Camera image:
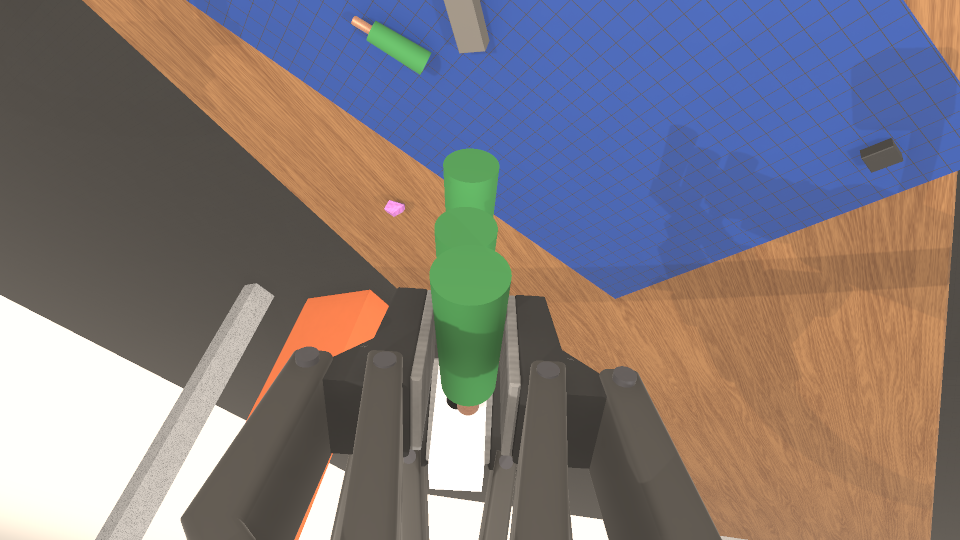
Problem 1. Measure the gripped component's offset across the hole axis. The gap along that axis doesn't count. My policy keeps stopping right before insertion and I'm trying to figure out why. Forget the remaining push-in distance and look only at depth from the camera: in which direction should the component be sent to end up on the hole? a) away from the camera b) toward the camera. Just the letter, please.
a
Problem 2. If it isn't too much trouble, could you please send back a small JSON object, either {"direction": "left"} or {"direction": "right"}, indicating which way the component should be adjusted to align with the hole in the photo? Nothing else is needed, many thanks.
{"direction": "left"}
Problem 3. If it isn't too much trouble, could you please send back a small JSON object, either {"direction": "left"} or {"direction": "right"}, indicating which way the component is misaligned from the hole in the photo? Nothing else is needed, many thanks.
{"direction": "right"}
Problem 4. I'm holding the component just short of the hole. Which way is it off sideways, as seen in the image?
Right.
